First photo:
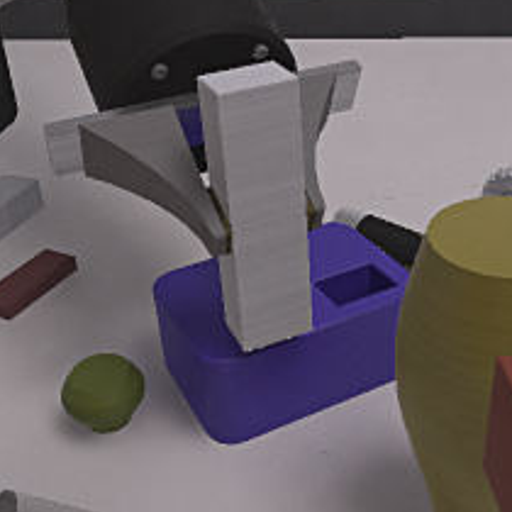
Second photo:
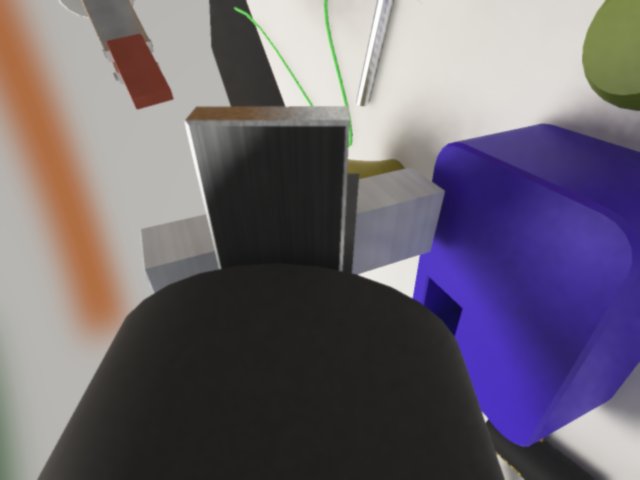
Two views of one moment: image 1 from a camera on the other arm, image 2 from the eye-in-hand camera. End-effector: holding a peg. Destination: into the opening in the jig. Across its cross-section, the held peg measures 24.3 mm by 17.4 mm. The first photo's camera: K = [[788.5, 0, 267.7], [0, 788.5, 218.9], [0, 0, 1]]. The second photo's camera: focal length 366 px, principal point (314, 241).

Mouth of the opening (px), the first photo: (354, 282)
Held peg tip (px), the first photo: (269, 327)
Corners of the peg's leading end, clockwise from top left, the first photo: (228, 324), (290, 305), (310, 331), (245, 351)
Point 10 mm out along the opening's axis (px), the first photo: (354, 260)
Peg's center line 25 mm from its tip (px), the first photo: (263, 265)
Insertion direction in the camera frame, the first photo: [0.07, 0.87, 0.48]
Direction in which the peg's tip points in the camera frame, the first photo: [0.07, 0.87, 0.48]
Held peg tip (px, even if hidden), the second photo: (422, 209)
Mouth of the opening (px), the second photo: (438, 316)
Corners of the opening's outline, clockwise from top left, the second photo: (427, 277), (461, 308), (448, 354), (419, 322)
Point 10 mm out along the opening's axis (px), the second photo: (416, 324)
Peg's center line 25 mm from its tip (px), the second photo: (358, 226)
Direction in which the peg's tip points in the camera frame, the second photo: [0.92, -0.25, 0.30]
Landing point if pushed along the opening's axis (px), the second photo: (432, 206)
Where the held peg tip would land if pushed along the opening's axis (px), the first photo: (270, 338)
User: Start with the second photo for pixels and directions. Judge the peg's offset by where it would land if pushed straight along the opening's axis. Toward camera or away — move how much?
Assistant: 21.4 mm away from the camera.
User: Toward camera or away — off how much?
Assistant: 21.4 mm toward the camera.
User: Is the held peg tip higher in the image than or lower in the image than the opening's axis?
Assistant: Higher
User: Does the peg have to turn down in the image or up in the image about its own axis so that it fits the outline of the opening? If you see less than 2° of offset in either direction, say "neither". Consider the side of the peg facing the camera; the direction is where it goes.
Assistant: Up
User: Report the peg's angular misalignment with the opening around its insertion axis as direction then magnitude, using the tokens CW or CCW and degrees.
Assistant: CW 3
